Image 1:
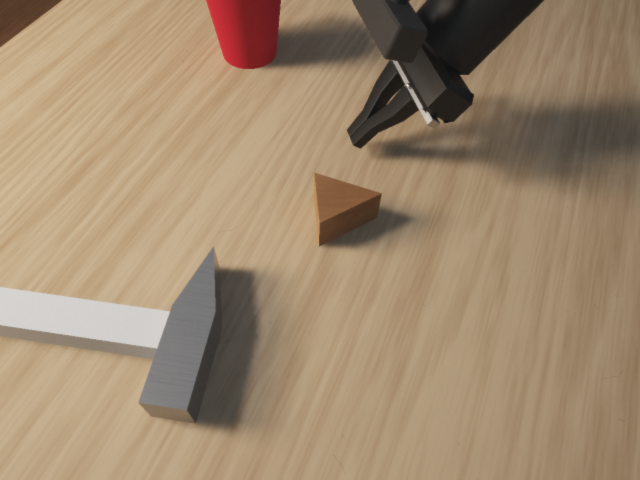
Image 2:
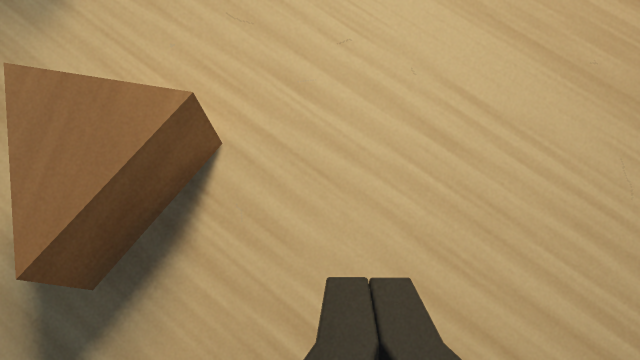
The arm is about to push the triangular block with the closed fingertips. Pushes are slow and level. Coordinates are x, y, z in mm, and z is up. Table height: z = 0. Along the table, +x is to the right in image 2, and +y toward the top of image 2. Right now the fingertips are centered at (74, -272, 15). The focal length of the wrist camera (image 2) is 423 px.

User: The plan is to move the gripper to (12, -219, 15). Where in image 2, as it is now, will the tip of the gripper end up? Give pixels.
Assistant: (136, 98)

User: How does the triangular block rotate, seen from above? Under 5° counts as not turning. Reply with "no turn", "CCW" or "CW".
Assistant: CCW

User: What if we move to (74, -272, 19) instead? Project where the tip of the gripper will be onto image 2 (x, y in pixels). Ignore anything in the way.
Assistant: (369, 294)

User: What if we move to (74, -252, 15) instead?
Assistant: (365, 213)

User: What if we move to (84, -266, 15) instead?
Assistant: (406, 271)
